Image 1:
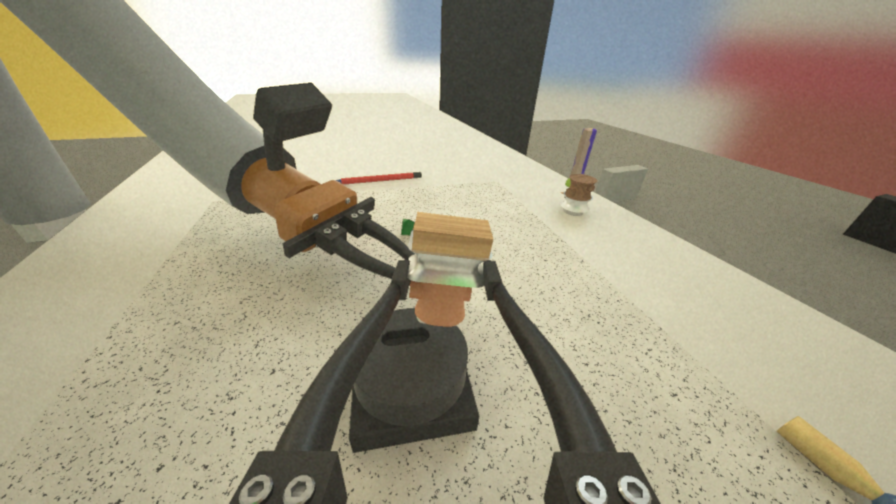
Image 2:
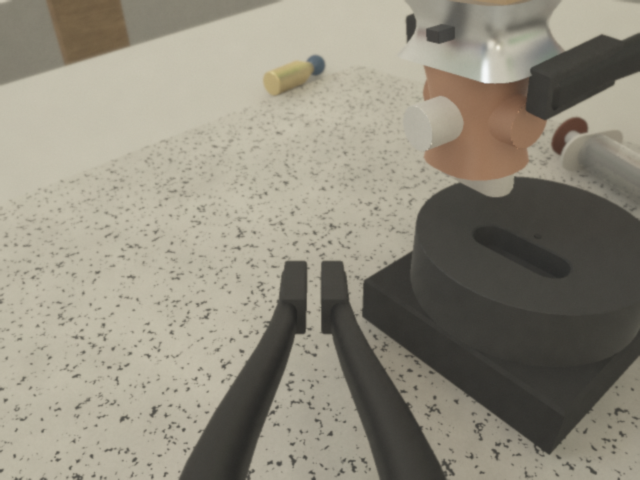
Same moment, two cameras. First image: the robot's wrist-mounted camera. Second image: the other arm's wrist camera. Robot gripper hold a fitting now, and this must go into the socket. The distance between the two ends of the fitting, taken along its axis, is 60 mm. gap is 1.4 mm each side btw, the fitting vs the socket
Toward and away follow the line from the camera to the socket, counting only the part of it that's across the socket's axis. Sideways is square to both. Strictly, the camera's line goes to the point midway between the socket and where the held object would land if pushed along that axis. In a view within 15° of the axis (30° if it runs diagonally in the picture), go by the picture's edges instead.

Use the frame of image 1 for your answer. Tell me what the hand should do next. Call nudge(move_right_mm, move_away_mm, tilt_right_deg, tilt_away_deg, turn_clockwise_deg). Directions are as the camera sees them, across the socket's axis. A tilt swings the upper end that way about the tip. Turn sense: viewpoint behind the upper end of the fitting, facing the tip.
nudge(-19.2, 0.1, -6, -4, -11)
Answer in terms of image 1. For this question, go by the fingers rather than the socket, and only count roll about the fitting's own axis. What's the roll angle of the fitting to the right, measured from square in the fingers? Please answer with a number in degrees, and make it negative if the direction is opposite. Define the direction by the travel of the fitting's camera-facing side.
0
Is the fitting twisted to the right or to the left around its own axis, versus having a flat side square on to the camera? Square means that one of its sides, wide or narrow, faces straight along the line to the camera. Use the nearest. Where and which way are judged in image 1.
Right
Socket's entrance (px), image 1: [405, 336]
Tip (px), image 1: [438, 320]
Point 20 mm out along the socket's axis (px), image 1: [404, 312]
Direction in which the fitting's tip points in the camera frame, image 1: [-0.13, 0.86, 0.49]
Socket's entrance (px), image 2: [520, 249]
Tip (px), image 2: [473, 179]
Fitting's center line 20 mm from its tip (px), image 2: [476, 111]
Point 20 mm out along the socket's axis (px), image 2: [535, 185]
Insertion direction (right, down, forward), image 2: [0.02, 0.80, 0.60]
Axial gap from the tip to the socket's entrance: 13.0 mm
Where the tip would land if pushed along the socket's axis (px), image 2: [467, 217]
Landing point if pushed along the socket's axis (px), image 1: [438, 335]
